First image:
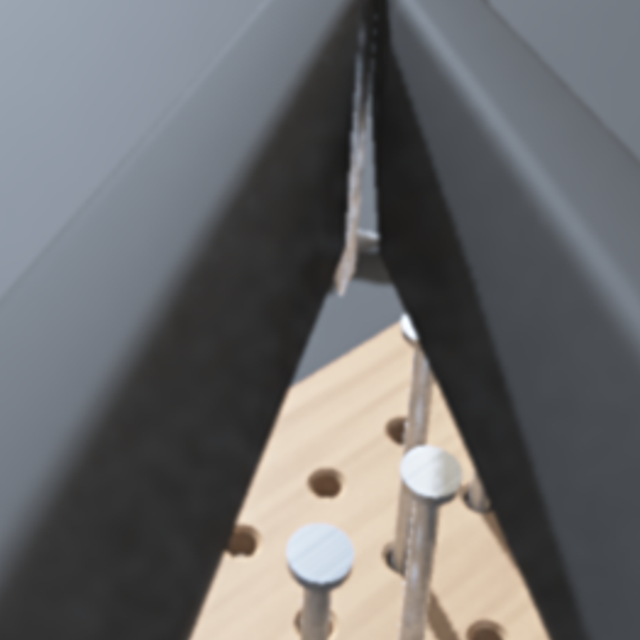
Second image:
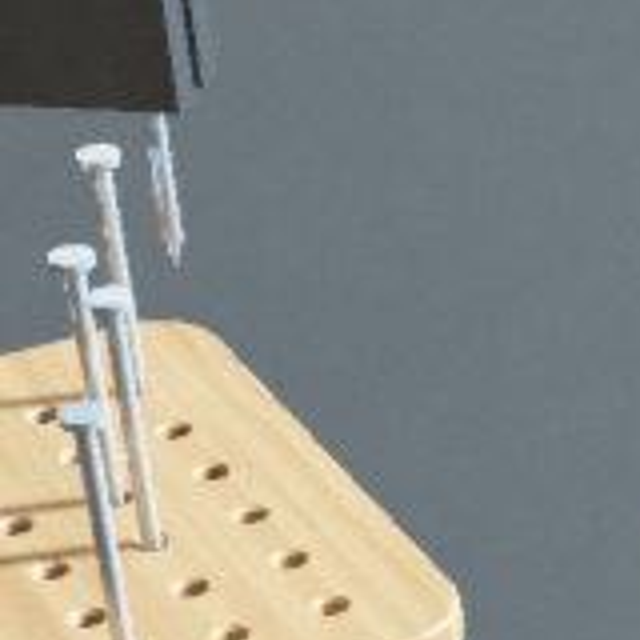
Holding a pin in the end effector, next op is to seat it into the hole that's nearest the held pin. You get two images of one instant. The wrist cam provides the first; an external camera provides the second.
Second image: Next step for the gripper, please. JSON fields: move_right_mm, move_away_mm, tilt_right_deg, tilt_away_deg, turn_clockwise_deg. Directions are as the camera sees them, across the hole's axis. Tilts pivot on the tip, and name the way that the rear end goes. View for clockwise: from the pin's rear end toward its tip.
{"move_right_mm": 0.2, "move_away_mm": -0.1, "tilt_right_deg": 0, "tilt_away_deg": 1, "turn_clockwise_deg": 0}
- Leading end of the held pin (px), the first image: (340, 294)
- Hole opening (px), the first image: (326, 483)
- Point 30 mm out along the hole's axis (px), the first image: (344, 245)
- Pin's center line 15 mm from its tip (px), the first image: (351, 157)
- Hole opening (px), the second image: (211, 471)
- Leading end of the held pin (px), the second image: (175, 264)
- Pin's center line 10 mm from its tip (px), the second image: (162, 176)
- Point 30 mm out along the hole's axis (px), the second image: (170, 217)
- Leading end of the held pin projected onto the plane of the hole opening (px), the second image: (209, 471)
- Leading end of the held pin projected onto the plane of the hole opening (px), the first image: (326, 485)
